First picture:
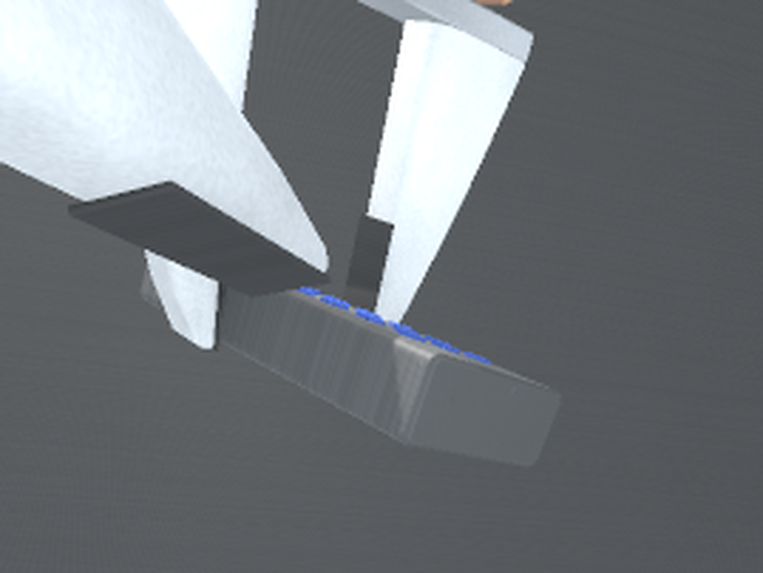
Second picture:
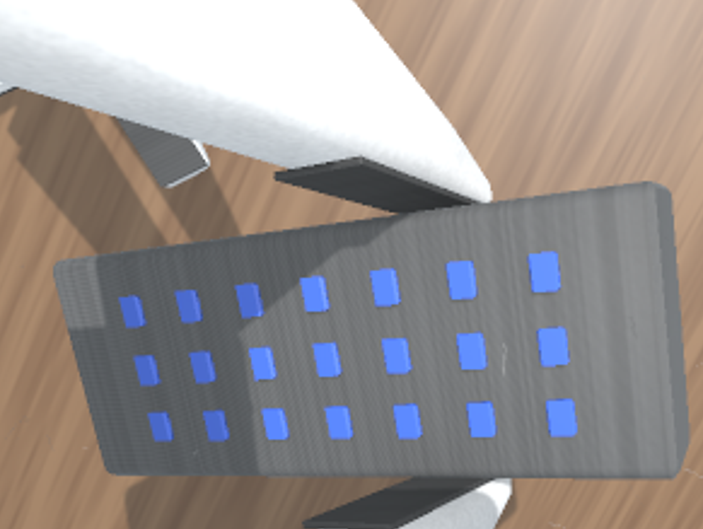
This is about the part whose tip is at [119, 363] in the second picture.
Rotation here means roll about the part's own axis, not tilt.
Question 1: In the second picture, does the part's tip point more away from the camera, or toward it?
Away
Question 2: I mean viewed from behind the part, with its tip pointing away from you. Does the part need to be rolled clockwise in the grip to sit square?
Yes
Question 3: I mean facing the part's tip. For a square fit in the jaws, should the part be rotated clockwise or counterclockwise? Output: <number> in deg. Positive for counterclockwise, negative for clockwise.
9
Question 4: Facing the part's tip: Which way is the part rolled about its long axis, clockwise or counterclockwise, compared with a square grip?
Clockwise
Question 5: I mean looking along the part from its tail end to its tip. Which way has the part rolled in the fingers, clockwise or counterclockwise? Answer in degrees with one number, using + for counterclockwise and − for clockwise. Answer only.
9
